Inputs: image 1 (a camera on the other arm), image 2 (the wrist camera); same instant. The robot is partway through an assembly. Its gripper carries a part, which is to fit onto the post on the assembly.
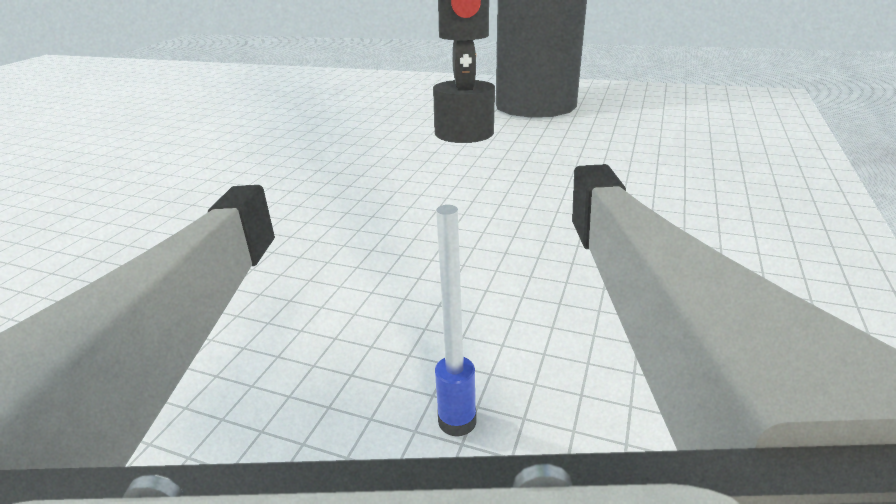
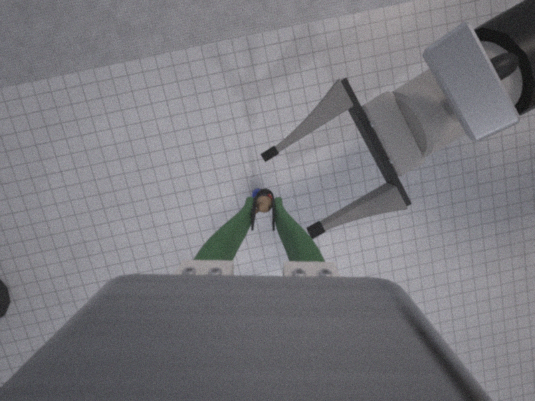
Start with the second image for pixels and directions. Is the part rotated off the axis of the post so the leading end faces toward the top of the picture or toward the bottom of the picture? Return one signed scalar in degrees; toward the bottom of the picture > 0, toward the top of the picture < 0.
0

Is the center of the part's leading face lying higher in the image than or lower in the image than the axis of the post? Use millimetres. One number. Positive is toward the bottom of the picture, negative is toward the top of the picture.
-10.3

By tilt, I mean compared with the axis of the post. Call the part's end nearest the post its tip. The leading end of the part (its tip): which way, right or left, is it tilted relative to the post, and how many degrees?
Right, 3°

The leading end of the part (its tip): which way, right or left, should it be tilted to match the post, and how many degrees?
Left, 3°
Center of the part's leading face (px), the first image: (464, 133)
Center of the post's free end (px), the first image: (446, 209)
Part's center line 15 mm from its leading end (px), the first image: (463, 72)
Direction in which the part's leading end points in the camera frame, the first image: [0.03, 0.87, 0.50]
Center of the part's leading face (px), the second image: (265, 197)
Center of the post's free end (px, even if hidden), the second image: (257, 204)
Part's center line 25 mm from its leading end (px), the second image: (264, 201)
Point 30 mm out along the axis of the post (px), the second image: (257, 209)
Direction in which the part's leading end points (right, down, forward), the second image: [0.01, -0.14, 0.99]
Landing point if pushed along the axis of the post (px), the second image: (264, 193)
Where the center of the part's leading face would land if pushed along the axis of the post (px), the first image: (466, 226)

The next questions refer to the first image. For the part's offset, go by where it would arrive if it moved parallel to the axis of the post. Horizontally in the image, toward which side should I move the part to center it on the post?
The left.

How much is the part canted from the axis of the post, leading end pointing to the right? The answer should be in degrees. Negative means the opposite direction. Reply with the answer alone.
-1
